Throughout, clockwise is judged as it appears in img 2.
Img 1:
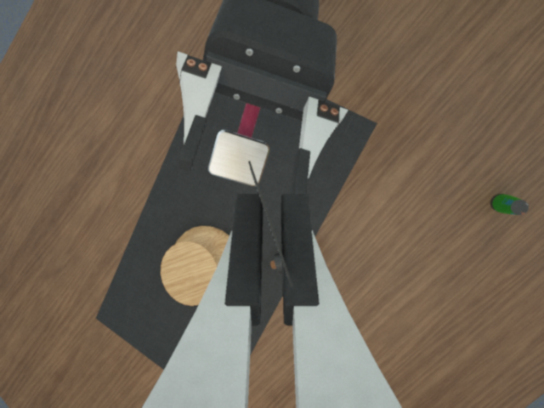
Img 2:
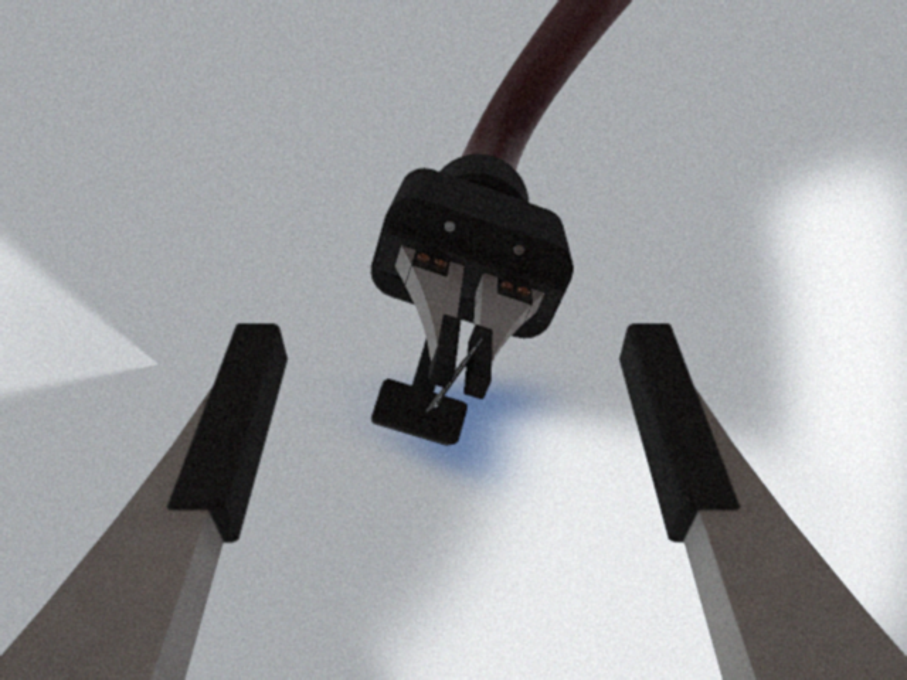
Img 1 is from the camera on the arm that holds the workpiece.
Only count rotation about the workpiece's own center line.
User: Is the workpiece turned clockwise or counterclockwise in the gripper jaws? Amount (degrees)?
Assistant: Clockwise, 19°
